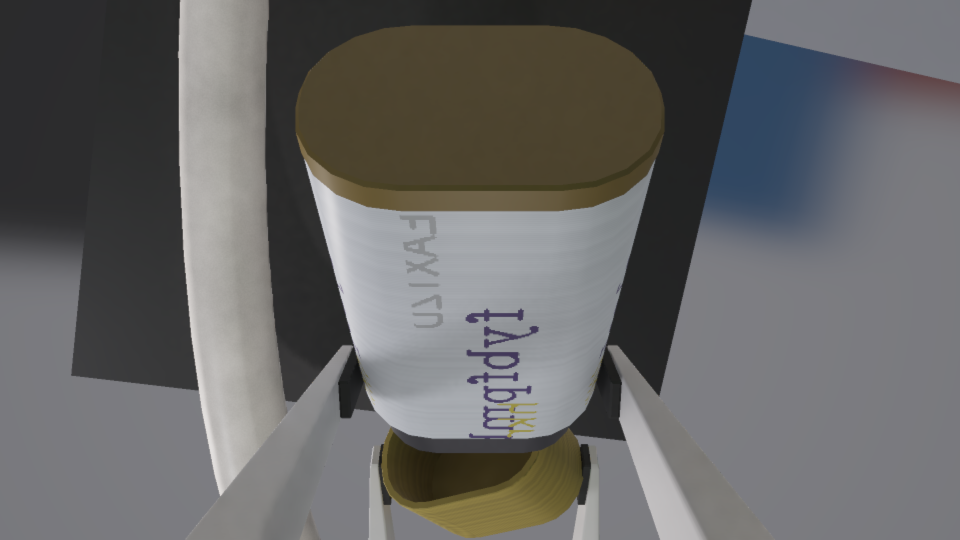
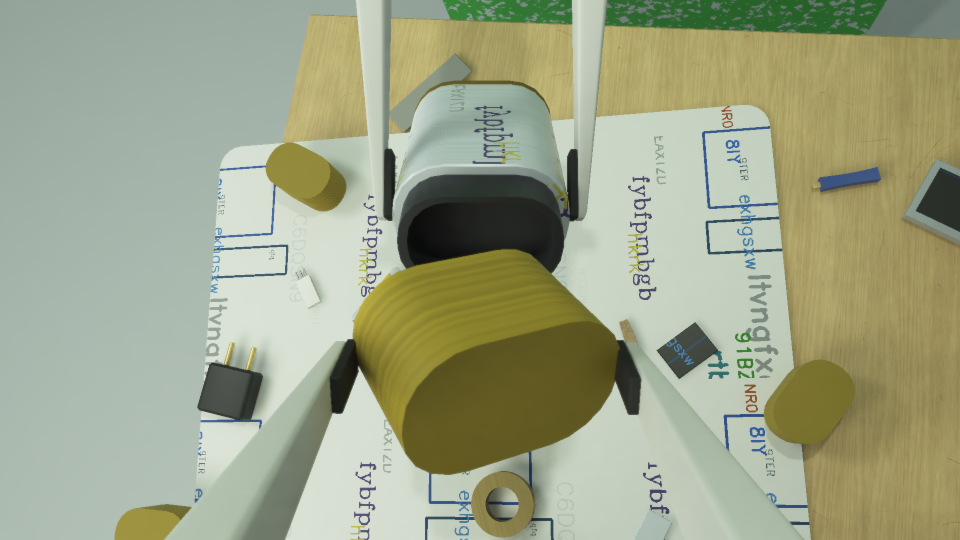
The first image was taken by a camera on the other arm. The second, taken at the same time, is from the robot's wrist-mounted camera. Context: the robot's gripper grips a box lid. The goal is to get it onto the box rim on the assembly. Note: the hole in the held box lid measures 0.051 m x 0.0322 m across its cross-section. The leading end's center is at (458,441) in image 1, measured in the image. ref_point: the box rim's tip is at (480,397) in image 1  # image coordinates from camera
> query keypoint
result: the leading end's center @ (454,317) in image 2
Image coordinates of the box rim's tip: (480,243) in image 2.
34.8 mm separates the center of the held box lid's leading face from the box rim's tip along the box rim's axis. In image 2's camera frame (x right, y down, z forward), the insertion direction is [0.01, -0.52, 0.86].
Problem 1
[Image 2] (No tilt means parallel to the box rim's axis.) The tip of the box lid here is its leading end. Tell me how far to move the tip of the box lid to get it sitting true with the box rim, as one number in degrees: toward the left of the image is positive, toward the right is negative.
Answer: -26°

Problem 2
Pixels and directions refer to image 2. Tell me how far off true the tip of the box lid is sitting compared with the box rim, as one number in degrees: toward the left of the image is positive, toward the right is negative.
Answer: 26°

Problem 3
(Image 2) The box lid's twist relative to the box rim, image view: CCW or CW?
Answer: CW

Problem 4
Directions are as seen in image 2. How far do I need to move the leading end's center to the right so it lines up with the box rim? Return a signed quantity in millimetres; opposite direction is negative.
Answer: 6.4

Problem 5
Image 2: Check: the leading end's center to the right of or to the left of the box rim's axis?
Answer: left

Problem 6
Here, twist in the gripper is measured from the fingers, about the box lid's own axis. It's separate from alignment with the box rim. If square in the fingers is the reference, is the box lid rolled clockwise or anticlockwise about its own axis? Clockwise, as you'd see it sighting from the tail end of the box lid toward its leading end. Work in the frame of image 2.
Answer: clockwise

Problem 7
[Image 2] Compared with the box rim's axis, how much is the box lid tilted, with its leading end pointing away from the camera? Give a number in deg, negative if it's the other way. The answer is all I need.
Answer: 0
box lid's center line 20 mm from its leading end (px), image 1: (487,462)
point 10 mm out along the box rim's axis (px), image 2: (480,260)
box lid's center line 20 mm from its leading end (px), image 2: (488,361)
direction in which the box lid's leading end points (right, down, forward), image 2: [-0.44, -0.49, 0.76]
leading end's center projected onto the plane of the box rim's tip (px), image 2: (458,251)
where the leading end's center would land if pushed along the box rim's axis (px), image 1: (455,388)
